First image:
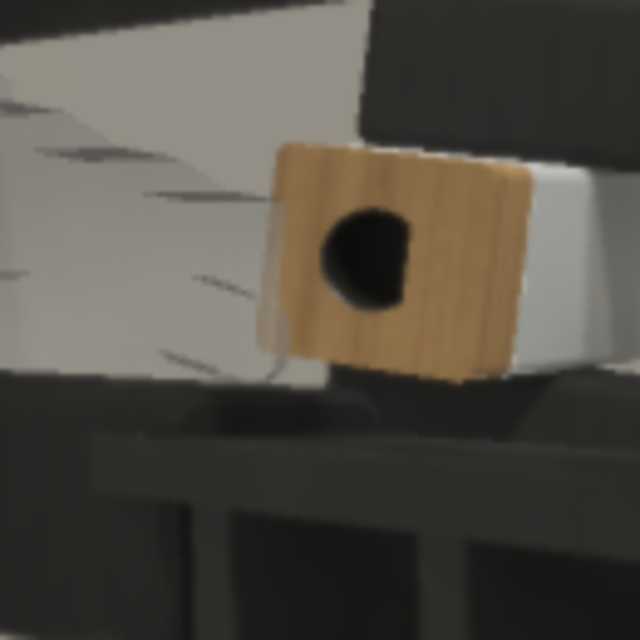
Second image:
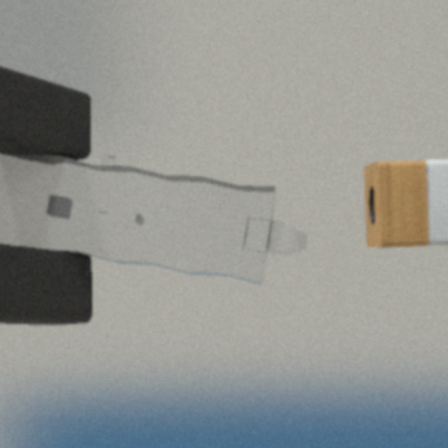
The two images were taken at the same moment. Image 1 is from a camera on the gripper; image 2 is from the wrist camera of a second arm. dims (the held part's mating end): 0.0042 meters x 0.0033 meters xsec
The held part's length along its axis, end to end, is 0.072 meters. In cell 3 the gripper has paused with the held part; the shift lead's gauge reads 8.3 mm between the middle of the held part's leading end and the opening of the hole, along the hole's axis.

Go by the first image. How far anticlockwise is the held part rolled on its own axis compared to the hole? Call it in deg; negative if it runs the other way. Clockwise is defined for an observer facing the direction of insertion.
7
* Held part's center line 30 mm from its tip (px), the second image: (77, 208)
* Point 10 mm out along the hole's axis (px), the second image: (293, 208)
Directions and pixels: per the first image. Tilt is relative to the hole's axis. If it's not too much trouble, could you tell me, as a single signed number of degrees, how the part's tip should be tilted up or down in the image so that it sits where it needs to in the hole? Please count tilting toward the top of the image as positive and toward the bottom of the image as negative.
+11°
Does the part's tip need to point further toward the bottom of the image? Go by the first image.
No
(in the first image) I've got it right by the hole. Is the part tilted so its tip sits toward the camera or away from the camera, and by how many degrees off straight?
Tip toward the camera, 6°
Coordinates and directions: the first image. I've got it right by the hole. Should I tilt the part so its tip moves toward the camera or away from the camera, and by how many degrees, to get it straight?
Tip away from the camera, 6°
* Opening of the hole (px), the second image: (372, 205)
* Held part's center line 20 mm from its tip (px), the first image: (51, 271)
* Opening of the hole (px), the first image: (372, 259)
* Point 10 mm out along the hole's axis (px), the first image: (296, 261)
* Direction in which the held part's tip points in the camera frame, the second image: [0.98, 0.14, -0.12]
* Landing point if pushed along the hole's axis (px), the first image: (340, 344)
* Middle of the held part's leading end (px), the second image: (306, 242)
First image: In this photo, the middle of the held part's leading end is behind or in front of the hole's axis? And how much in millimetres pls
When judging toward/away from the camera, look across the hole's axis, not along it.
Behind, 1.8 mm
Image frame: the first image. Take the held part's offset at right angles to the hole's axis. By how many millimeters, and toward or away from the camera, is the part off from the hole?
1.8 mm away from the camera.
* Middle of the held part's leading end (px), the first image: (277, 349)
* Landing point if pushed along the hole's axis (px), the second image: (372, 240)
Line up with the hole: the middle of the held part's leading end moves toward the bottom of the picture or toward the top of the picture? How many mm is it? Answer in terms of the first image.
Up, 4.1 mm
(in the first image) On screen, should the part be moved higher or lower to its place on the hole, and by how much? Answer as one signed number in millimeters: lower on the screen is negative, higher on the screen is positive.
+4.1 mm
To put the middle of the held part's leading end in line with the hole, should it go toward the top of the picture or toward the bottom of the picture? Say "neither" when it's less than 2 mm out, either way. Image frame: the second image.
Up
